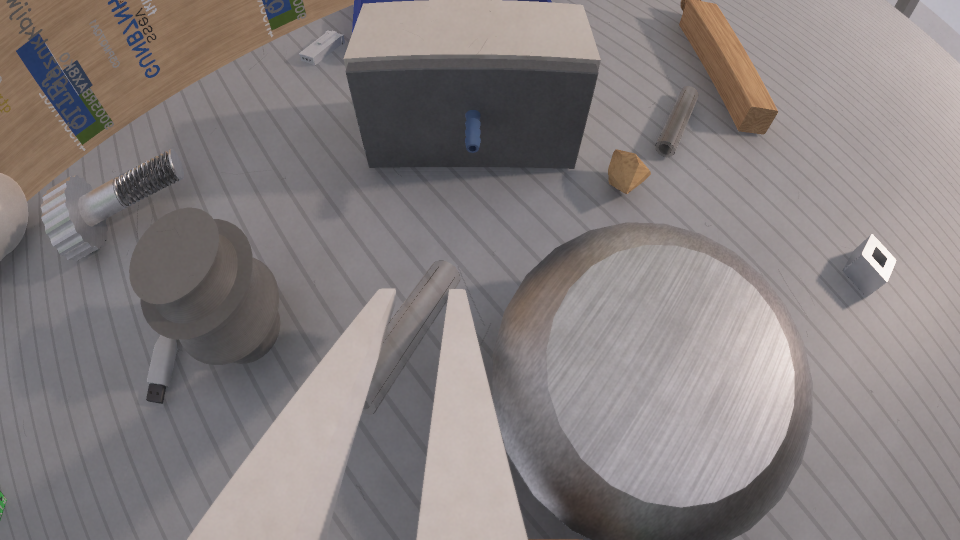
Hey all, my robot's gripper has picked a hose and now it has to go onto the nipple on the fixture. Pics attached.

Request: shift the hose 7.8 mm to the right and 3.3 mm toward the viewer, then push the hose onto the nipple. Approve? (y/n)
No. Tilt the hose's back end 22 deg to the right and 22 deg away from the viewer, pivoting on its leading end. Then make that move, and push it straight on.
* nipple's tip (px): (472,148)
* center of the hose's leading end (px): (445,273)
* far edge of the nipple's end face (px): (472,152)
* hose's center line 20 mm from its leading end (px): (416,315)
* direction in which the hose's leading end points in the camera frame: [0.36, -0.58, 0.73]
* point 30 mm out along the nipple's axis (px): (472,216)
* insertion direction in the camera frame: [0.00, -0.88, 0.48]
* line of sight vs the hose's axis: 46 deg
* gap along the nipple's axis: 49.2 mm
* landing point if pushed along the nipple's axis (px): (450,154)
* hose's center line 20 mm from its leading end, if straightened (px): (443,334)
